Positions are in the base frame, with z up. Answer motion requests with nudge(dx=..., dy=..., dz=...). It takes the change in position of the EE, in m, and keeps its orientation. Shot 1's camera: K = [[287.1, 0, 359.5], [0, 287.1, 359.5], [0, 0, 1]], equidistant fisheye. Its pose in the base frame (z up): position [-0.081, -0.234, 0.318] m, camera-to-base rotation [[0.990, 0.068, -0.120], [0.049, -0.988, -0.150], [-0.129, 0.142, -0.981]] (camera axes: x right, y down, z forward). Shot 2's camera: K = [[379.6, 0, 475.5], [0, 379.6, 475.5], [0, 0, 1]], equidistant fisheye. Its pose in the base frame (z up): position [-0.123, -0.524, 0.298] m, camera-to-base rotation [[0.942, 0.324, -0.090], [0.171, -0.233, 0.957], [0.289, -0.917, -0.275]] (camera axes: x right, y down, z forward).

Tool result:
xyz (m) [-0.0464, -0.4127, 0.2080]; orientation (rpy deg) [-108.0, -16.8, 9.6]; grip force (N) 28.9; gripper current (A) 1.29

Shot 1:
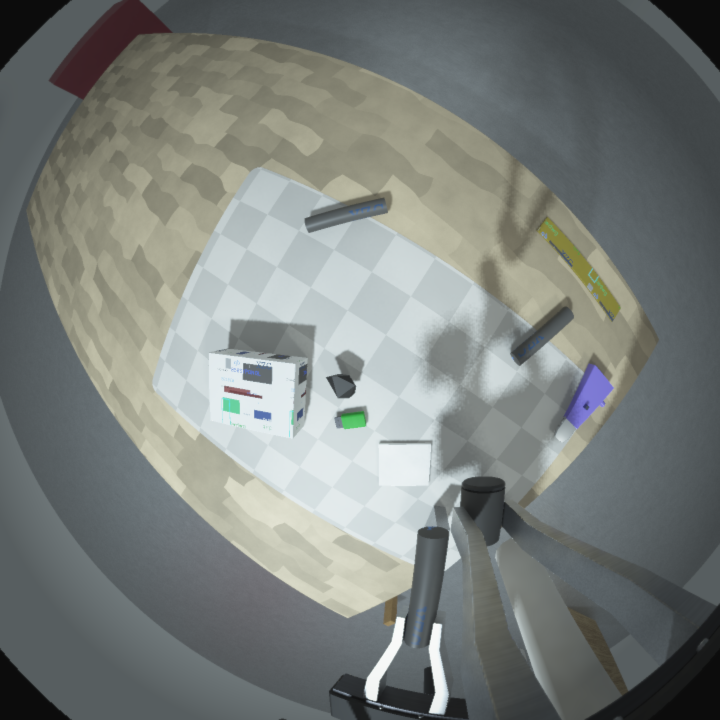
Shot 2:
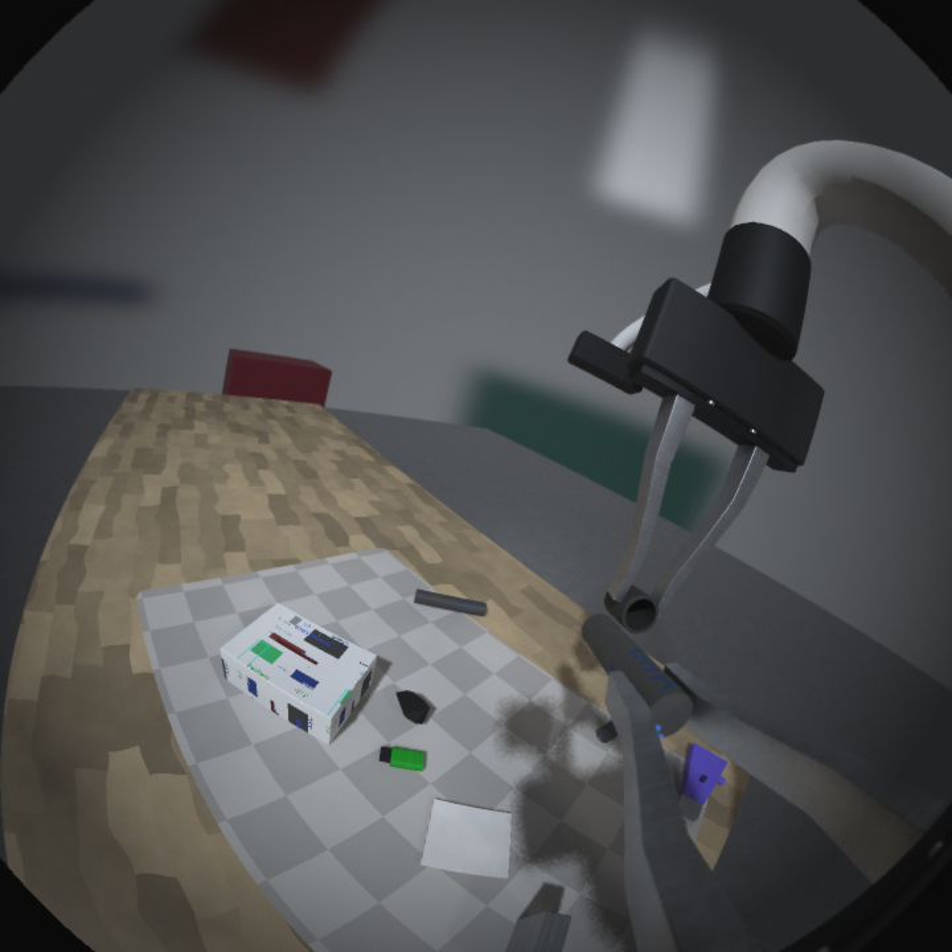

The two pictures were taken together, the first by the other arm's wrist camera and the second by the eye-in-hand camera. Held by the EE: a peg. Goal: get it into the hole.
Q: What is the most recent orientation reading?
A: [-108.0, -16.8, 9.6]
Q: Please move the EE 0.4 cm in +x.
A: nudge(dx=0.0040, dy=0.0000, dz=0.0000)
